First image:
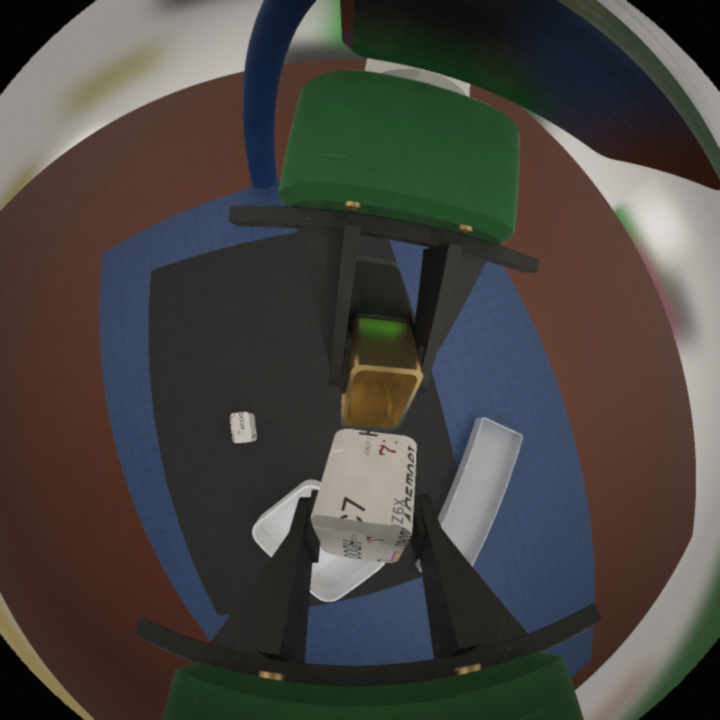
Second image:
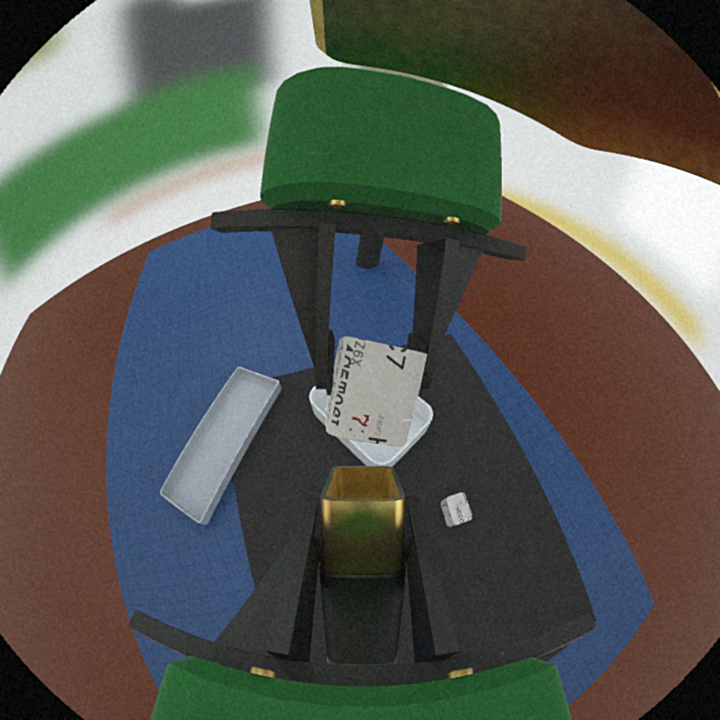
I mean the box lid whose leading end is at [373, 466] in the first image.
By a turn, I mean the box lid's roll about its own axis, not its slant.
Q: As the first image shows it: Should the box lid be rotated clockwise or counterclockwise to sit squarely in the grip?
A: counterclockwise
